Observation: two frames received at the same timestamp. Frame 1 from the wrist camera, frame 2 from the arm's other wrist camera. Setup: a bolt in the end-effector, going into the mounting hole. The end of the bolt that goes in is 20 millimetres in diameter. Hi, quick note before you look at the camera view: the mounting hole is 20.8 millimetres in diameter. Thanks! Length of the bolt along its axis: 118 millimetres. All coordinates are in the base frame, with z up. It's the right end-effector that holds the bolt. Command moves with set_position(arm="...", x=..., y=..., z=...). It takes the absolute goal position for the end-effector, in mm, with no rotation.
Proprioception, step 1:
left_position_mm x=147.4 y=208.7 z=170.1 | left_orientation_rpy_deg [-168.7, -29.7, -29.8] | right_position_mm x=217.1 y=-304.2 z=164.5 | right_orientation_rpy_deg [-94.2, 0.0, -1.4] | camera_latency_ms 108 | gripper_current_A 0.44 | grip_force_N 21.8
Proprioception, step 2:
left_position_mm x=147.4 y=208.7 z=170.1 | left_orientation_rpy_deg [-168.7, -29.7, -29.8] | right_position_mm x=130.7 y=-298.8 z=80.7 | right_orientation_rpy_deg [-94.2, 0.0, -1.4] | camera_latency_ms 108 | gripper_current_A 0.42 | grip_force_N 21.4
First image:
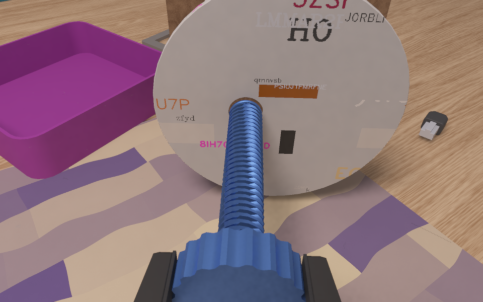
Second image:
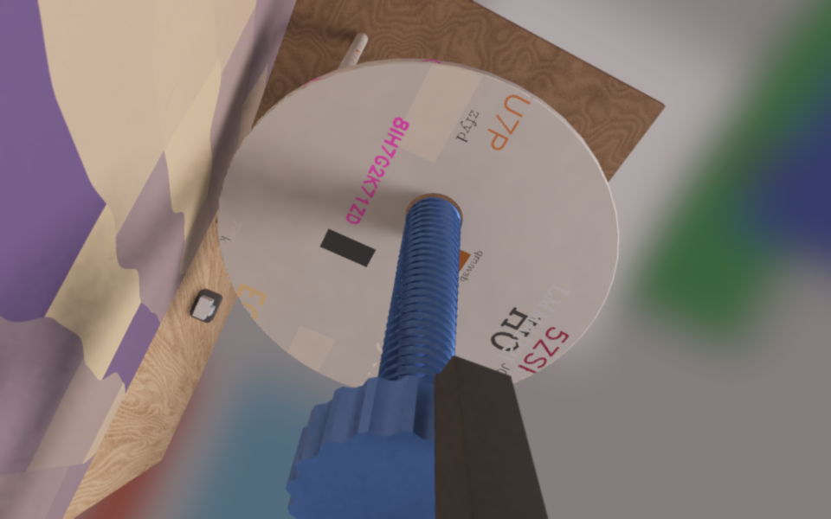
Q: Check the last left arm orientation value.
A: [-168.7, -29.7, -29.8]
